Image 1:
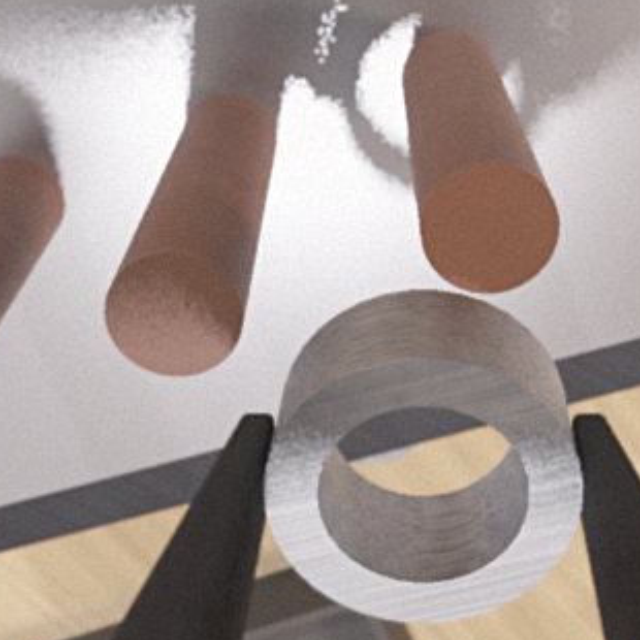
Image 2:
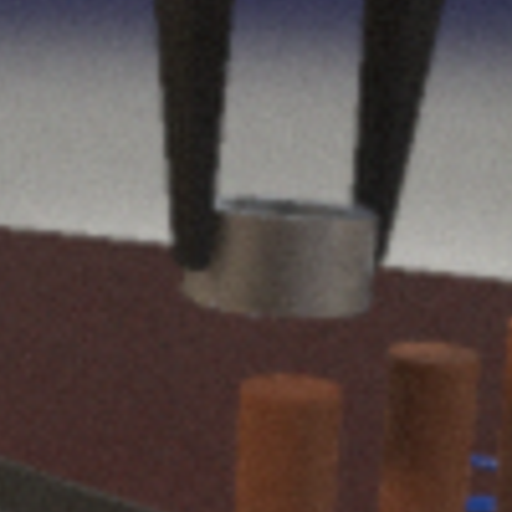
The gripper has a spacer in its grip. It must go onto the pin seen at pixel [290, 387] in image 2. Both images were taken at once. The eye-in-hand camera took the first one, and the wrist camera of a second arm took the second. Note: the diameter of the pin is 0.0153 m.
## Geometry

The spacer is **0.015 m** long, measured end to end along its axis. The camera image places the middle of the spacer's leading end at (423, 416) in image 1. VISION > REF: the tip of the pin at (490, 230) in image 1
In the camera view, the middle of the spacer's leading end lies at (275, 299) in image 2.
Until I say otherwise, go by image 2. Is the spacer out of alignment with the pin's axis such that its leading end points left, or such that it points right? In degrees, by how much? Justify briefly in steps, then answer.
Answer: Leading end at (275, 299)
10 mm back along its center line: (280, 238)
If it were straight, that would be at (278, 238)
The difference has a component of 2.7 px right
At about 6.21 px/mm, that's 2.7 / 6.21 = 0.4 mm
Its back end leans asin(0.4 / 10) = 2° that way, so its leading end points left
Answer: left, 2°
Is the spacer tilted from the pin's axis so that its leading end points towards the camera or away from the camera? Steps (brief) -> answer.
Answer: If it were straight, the spacer would be seen about 78° from end-on
It's seen about 80° from end-on
Its back end leans 80 - 78 = 2° away from the camera, so its leading end points towards the camera
Answer: towards
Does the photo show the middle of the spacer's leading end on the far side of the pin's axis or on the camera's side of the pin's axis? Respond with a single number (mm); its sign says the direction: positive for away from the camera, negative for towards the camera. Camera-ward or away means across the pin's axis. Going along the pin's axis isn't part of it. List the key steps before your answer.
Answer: Image 2: leading end at (275, 299), pin at (290, 387)
Image 1: leading end at (423, 416), pin at (490, 230)
Let g be the gap along the axis, d the offset away from image 2's camera, and s the offset to the right in image 2
s ≈ -3.0 mm
In image 2 it looks 14.1 mm out along the axis: 0.97 g + 0.25 d = 14.1
In image 1 it looks -12.1 mm across the axis (right is positive): -0.75 d - 0.66 s = -12.1
Solving: g = 9.7 mm, d = 18.8 mm
Answer: 18.8
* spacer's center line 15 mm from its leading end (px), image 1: (423, 497)
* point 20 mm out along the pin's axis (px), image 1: (511, 310)
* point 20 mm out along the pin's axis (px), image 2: (296, 257)
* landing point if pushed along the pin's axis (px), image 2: (273, 357)
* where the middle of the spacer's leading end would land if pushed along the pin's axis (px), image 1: (419, 373)
